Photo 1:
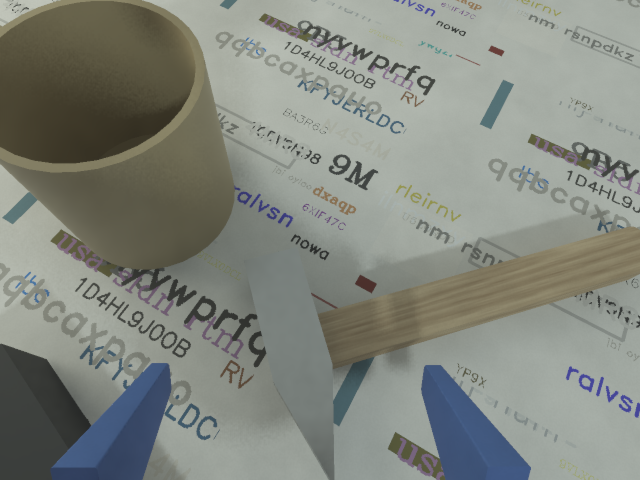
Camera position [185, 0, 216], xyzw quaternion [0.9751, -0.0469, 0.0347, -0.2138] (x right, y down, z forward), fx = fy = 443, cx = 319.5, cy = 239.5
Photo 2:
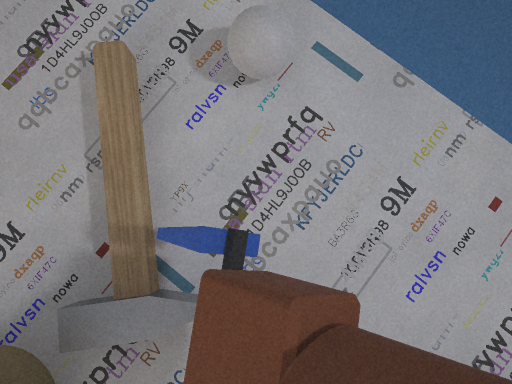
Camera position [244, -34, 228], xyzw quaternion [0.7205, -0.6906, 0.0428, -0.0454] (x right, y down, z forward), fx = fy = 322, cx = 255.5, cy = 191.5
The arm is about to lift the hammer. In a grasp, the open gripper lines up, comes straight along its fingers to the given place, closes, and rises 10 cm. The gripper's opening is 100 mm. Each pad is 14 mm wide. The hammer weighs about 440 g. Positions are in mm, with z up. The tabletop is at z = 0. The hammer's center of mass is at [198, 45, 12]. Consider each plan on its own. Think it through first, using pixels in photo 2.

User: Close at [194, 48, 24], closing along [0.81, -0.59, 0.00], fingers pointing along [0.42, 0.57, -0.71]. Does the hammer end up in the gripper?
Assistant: Open fingertips: [63, 377] and [172, 245]
Their height above the table: 24 mm
Way in: clear.
The fingers overlap it by 9 mm from their tips.
They meet a corner or a slope.
That's too steep for friction to hold.
Answer: No.

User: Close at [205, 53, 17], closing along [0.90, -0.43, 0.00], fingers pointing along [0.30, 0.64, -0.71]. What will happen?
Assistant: Open fingertips: [75, 362] and [156, 219]
Their height above the table: 17 mm
Way in: clear.
The fingers overlap it by 18 mm from their tips.
They meet a corner or a slope.
That's too steep for friction to hold.
Answer: It slips out of the fingers as they lift.
